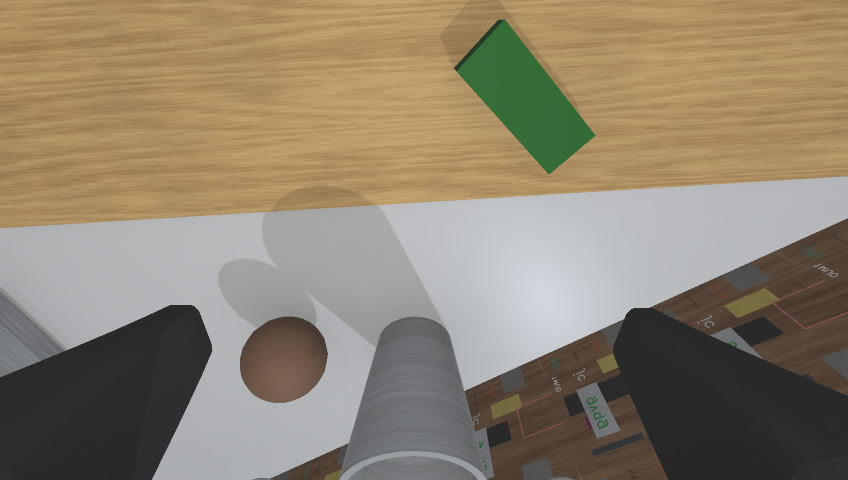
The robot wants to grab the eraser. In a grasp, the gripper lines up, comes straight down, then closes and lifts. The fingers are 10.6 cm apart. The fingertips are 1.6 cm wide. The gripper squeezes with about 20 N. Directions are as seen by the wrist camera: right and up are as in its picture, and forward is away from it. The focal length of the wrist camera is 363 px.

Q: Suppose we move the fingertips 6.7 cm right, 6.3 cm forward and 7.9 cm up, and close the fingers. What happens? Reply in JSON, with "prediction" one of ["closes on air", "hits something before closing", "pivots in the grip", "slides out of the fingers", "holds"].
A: {"prediction": "holds"}
